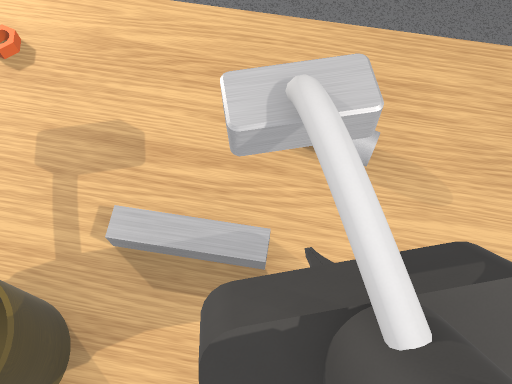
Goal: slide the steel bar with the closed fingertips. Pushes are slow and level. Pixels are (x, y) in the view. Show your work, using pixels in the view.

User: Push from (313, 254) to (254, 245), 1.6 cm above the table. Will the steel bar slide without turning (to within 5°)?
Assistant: Center of mass: (190, 237)
The line of the push goes through the center of mass.
That leaves almost no lever to turn it.
Answer: Yes.
